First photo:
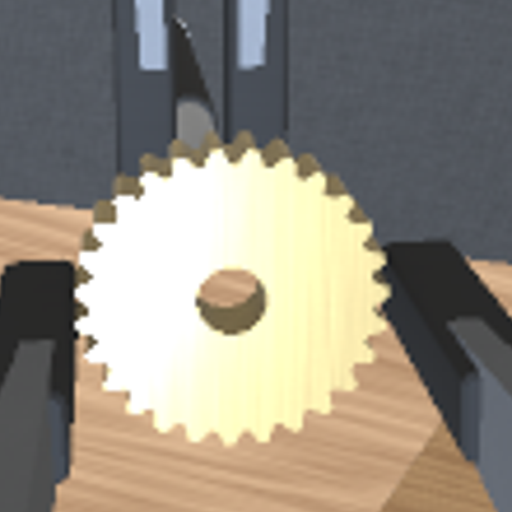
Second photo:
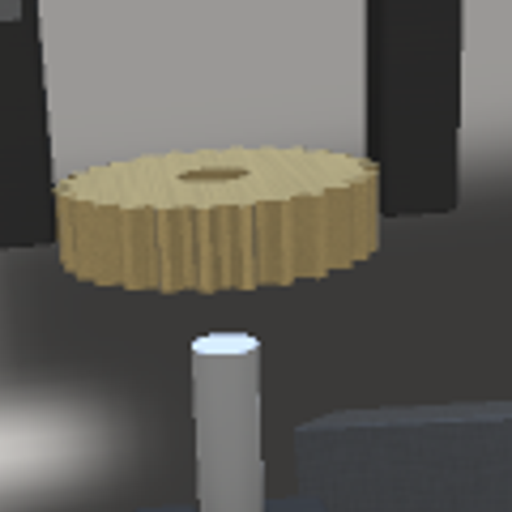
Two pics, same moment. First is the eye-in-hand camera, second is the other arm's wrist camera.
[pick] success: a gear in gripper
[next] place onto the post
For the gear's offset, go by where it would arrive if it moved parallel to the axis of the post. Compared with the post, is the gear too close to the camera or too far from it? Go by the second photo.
Too far
